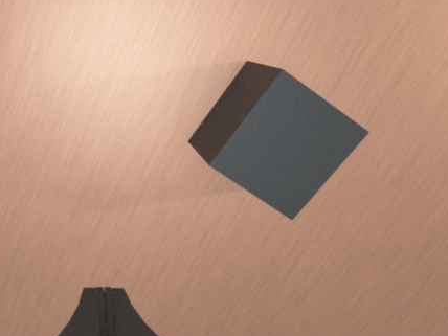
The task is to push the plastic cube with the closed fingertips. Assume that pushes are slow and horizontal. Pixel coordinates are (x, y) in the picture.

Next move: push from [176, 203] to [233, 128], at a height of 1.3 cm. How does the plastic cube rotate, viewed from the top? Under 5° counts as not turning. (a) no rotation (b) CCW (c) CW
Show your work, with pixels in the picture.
In the picture, it goes mostly up.
The center of mass is at [268, 137]. Projected to the push's height, it's at [263, 133].
The push's line passes left of the center of mass.
Pushing up, left of the center of mass, turns it clockwise.
Answer: c
